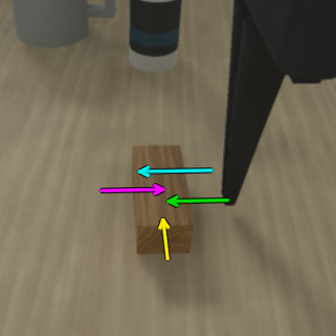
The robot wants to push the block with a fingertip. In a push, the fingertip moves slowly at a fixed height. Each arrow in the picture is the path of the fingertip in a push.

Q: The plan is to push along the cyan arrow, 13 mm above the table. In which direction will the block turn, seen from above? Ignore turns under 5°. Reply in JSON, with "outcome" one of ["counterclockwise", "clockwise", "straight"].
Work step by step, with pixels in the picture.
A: The push goes from (211, 170) to (140, 171).
In the picture, it goes mostly left.
The center of mass is at (159, 196).
The push's line passes above the center of mass.
Pushing left, above the center of mass, turns it counterclockwise.
Answer: {"outcome": "counterclockwise"}
